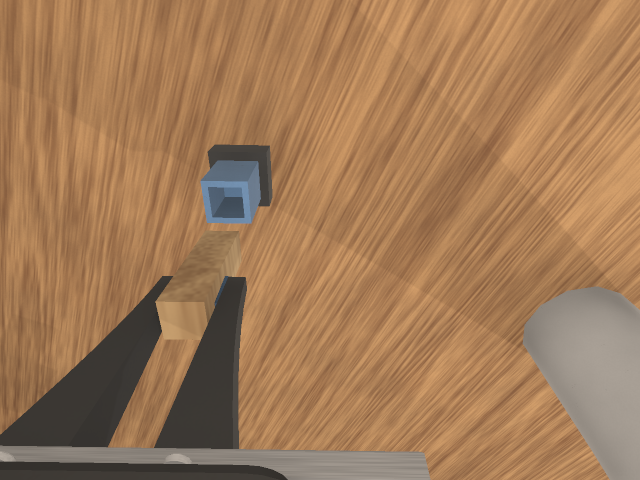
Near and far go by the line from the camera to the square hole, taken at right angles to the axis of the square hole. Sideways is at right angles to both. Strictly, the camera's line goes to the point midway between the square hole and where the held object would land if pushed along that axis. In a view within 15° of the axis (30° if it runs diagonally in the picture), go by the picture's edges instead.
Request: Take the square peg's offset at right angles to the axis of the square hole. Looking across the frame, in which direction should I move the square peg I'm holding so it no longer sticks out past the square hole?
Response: To the left.
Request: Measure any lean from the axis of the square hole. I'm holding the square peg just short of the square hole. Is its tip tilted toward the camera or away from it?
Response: Away from the camera.
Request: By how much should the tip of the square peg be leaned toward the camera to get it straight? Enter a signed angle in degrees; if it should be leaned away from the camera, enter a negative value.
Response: 4°
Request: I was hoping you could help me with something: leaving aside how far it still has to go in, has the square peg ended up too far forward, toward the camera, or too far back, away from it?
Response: back
